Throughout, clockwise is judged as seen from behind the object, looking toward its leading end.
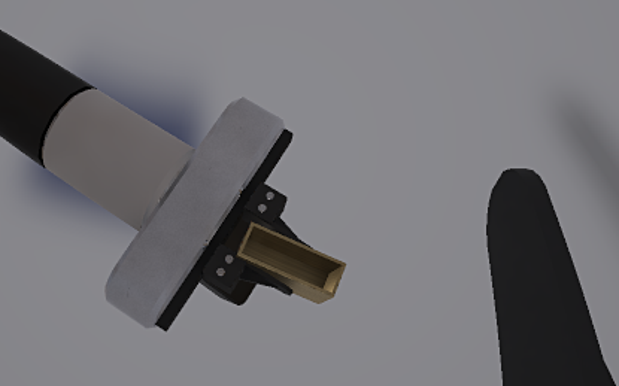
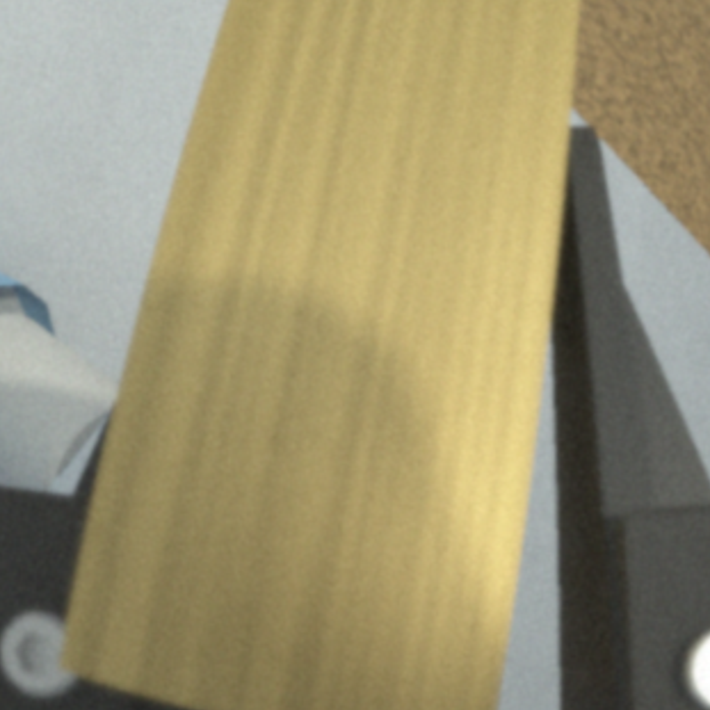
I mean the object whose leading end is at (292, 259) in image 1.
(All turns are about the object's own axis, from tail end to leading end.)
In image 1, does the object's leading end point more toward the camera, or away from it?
toward
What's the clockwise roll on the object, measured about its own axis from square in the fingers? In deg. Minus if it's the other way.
9
